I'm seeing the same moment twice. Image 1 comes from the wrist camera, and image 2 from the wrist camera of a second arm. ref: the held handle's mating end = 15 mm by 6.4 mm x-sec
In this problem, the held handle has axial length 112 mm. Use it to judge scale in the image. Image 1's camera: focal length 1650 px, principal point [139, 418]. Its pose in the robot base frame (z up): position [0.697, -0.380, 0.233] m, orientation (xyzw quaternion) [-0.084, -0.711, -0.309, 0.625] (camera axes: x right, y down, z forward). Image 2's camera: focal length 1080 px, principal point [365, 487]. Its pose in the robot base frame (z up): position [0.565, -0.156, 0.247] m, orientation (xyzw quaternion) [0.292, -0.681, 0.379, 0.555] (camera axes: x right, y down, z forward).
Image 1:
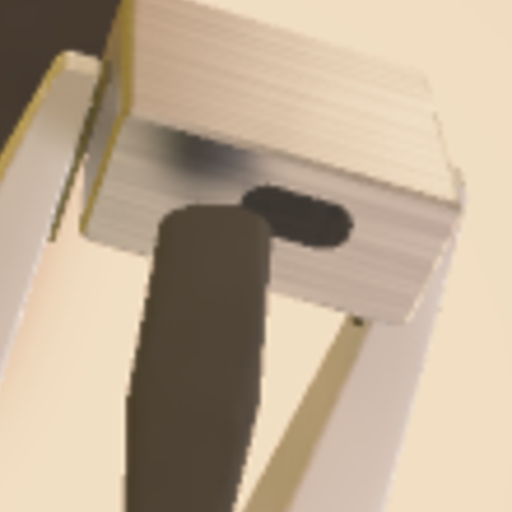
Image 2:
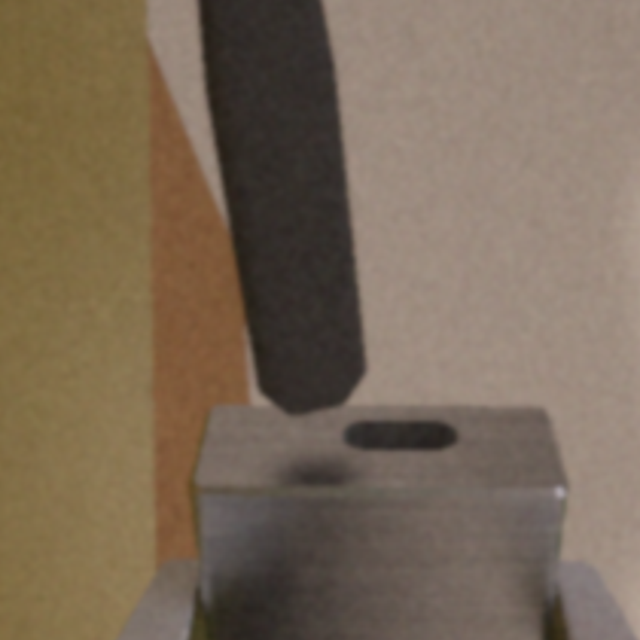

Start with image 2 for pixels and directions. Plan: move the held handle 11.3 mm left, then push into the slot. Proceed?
No. That move goes the wrong way. Tilt the held handle's tail end 5° right, pivoting on its leading end. Turn it 17° clockwise, as seen from its tail end. Move the held handle 11.3 mm right. Then push it straight in.
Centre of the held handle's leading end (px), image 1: [217, 217]
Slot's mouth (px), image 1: [295, 217]
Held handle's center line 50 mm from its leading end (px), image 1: [187, 441]
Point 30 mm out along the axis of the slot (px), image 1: [310, 343]
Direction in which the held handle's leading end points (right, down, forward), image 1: [0.10, -0.59, 0.80]
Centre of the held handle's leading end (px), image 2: [316, 404]
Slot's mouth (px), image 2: [399, 435]
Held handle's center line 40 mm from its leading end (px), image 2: [273, 102]
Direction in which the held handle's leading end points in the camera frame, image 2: [0.09, 0.80, 0.59]
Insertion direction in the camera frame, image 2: [0.00, 0.81, 0.59]
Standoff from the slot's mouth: 5.2 mm
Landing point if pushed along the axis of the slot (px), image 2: [317, 436]
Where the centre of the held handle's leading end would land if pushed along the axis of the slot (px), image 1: [216, 197]
